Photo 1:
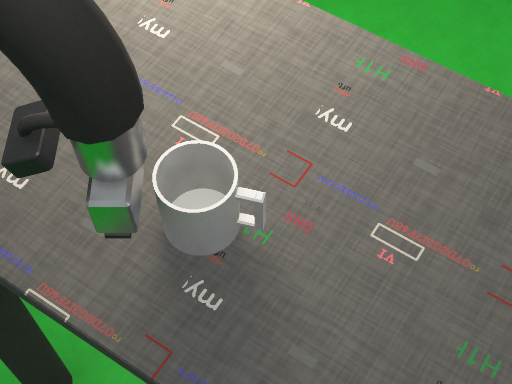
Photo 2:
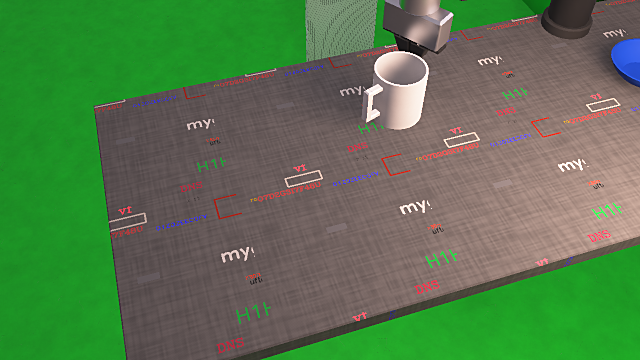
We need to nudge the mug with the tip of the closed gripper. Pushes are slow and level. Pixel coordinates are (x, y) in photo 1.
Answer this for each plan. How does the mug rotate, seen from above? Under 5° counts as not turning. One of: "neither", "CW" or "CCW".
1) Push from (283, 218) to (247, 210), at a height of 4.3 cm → neither
